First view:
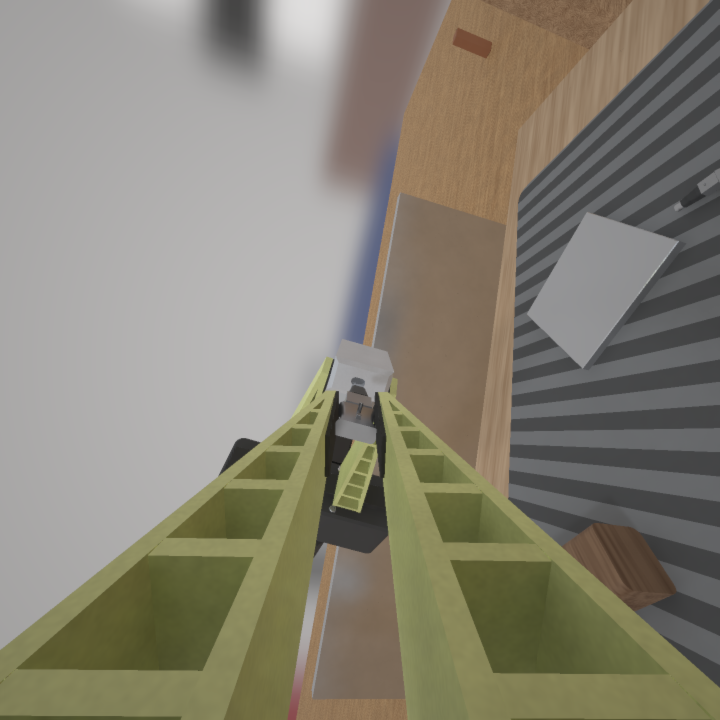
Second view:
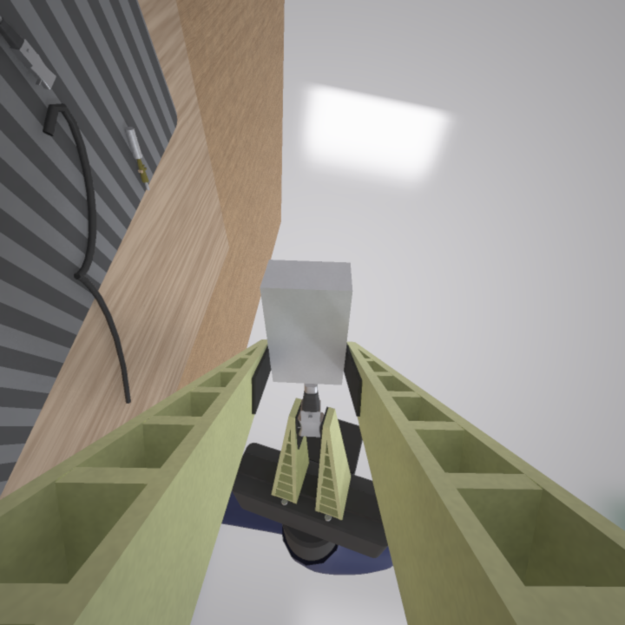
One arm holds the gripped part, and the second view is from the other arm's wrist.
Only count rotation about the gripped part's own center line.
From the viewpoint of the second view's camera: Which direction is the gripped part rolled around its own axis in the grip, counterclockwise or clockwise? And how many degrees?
14° counterclockwise
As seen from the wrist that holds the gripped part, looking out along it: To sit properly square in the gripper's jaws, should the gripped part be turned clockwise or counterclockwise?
counterclockwise
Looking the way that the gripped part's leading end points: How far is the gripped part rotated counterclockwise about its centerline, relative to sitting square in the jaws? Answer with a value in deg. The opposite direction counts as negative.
-14
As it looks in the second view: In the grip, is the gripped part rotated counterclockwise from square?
yes
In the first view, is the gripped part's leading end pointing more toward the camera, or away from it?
away
